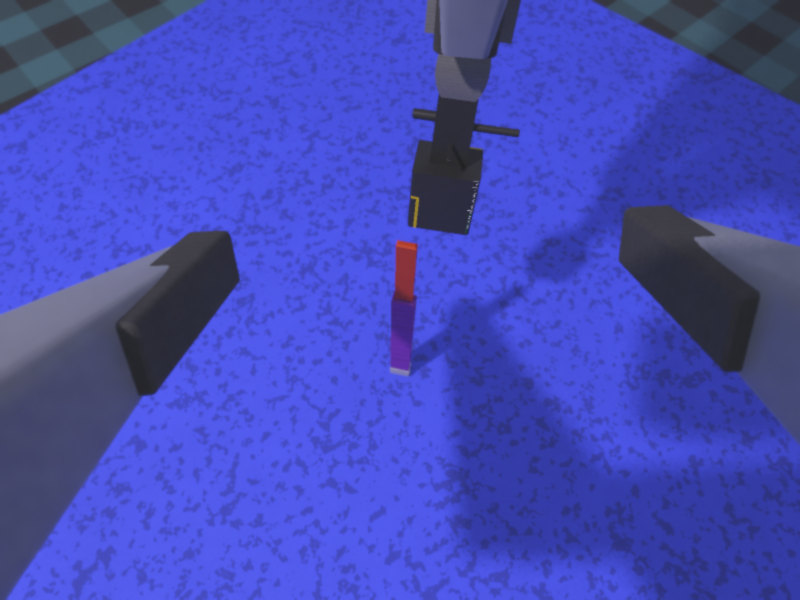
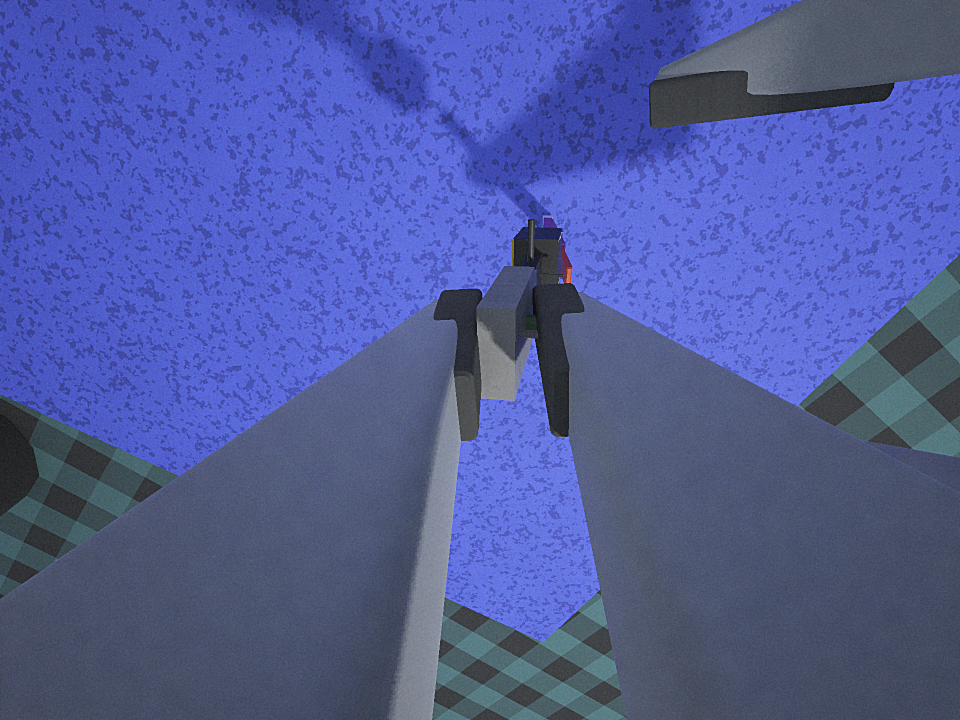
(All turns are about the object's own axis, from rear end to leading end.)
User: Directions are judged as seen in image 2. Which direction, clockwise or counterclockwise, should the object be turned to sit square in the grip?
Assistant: Counterclockwise
